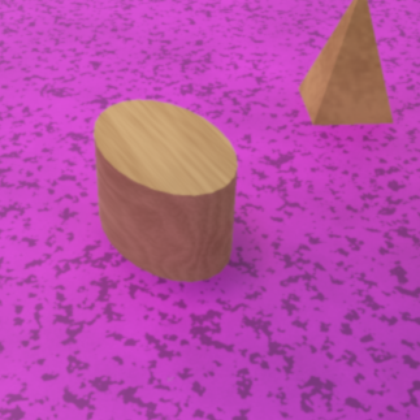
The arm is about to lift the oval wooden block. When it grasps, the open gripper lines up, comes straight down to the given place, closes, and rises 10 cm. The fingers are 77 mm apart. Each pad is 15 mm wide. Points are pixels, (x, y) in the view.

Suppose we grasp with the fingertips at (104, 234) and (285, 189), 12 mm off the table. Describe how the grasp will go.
It's held firmly, and lifts cleanly.
